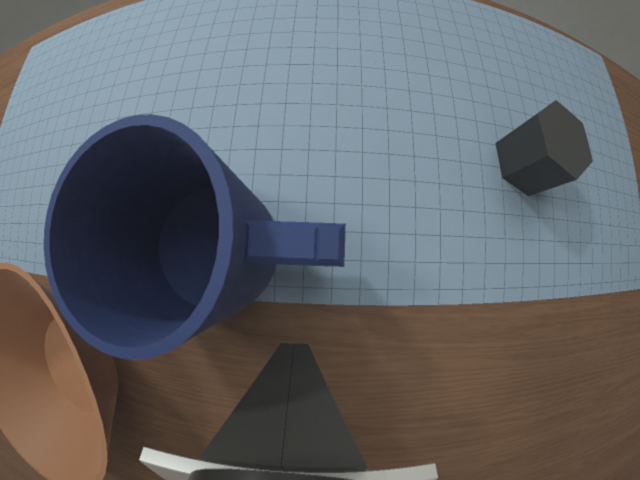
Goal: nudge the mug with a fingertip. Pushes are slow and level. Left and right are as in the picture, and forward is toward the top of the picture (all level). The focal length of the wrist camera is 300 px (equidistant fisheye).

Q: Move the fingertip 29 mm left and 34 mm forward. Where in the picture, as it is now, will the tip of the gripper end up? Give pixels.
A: (230, 271)

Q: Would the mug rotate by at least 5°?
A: No.
